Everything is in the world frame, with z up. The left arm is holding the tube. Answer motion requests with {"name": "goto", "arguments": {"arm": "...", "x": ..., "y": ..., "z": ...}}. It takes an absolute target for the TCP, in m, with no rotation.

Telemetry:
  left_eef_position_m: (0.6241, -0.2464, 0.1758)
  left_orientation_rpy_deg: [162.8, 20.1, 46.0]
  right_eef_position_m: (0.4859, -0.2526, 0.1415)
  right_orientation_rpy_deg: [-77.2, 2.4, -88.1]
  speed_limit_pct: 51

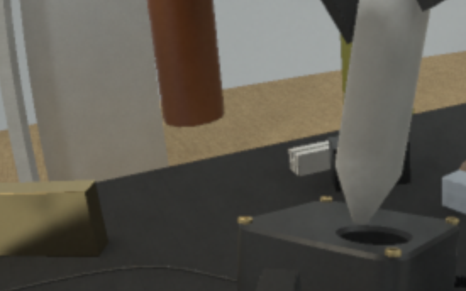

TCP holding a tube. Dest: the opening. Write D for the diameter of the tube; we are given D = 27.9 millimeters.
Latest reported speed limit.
51%
